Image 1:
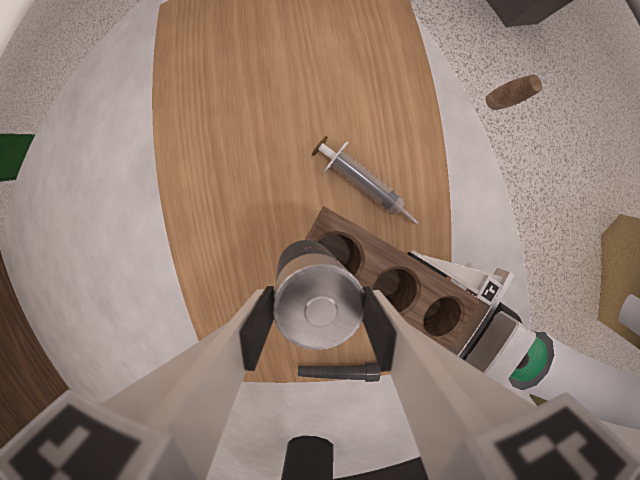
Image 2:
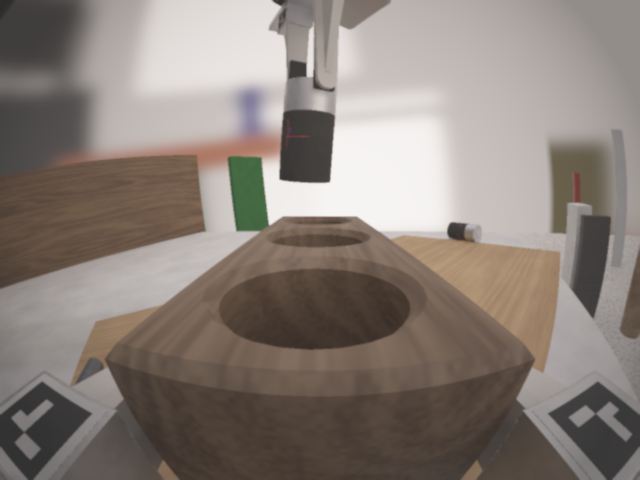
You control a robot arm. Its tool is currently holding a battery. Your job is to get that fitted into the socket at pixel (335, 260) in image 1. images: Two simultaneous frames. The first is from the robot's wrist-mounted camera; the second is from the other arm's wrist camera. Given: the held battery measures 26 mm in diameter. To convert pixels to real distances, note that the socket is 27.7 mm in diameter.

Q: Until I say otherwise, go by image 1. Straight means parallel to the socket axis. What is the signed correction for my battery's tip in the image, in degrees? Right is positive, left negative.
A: 7.5°

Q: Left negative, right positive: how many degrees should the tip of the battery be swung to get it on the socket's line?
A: 7.5°

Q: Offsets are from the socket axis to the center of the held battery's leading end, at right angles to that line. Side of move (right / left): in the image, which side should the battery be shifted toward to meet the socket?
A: Right
